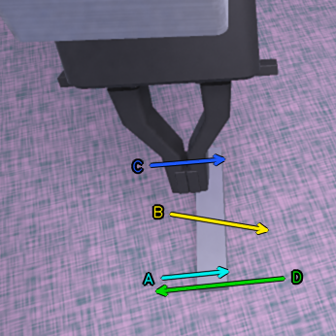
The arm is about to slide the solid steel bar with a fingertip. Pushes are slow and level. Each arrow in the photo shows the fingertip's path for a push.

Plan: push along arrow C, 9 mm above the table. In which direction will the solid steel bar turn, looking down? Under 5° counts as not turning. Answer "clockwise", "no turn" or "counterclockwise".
clockwise

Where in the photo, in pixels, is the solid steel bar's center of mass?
(211, 214)

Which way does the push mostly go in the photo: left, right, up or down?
right
